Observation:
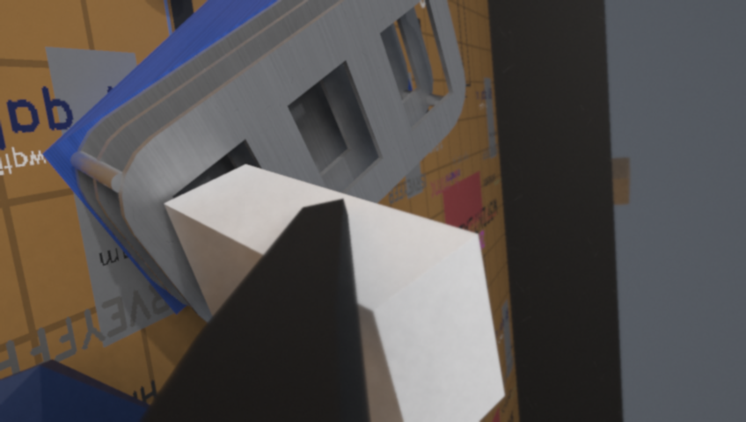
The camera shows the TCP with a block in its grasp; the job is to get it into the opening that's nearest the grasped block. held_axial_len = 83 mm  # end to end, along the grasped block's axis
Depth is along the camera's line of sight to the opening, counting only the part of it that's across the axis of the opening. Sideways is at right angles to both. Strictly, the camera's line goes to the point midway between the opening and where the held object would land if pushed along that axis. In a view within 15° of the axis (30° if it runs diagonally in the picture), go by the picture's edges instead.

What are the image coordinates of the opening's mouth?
(242, 218)
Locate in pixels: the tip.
(230, 243)
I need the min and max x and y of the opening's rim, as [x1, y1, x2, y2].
[172, 138, 299, 292]
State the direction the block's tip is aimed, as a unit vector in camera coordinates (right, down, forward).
[-0.65, -0.21, 0.73]
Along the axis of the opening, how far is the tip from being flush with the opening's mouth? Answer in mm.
4.0 mm
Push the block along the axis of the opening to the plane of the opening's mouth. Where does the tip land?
(222, 239)
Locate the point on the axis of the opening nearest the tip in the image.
(250, 222)
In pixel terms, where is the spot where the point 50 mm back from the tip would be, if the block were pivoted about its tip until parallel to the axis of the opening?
(349, 310)
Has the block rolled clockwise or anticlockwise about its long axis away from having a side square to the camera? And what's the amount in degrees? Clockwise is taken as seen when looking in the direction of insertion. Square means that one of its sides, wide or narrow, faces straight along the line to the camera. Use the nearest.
Clockwise, 36 deg
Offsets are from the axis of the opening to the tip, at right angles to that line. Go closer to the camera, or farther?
Farther.
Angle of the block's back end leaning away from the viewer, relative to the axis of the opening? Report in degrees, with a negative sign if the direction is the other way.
-6
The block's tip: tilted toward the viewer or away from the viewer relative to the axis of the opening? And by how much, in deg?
Away, 6 deg
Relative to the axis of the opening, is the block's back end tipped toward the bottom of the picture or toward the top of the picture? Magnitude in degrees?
Up, 1 deg
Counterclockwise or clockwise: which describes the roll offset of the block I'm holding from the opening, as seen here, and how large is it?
Clockwise, 13°.
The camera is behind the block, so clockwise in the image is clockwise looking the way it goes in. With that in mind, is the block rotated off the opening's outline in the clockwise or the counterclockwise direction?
It's rotated off in the clockwise direction.
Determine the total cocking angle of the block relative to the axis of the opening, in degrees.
6 deg
